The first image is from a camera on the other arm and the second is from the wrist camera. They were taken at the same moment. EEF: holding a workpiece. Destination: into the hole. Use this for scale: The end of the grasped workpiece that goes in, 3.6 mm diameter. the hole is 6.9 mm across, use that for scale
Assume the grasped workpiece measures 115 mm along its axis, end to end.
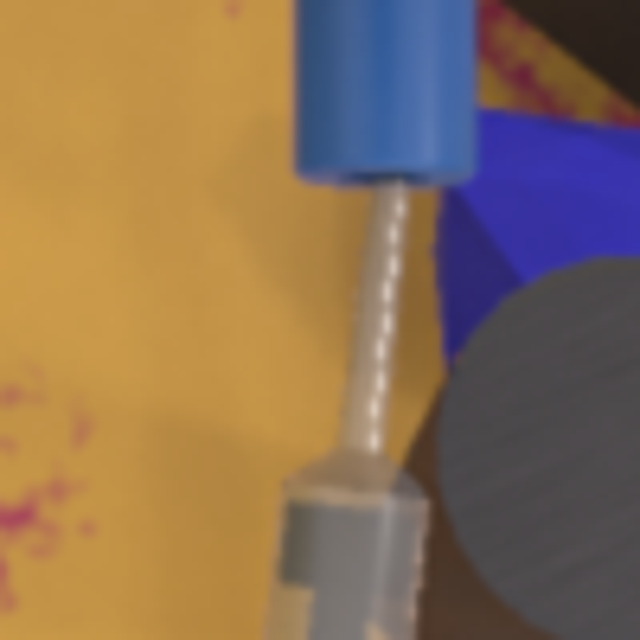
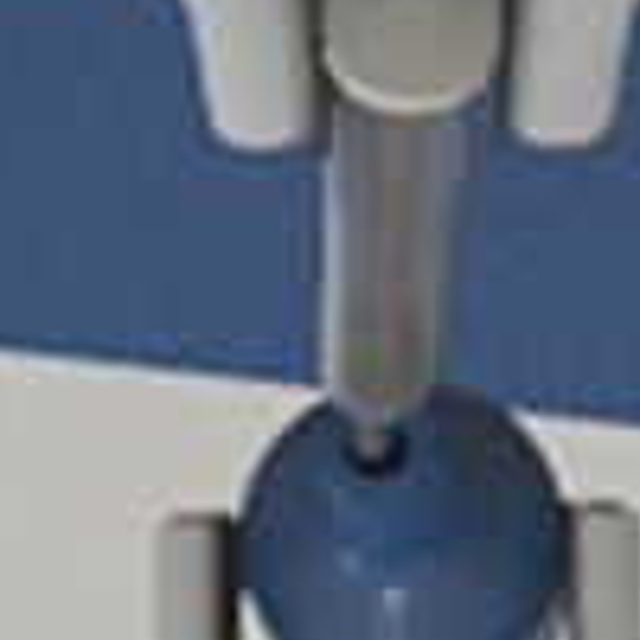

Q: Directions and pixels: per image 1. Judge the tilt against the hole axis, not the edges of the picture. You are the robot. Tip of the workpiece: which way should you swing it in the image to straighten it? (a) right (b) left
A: b
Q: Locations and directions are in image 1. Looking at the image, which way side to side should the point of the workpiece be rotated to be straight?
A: Left
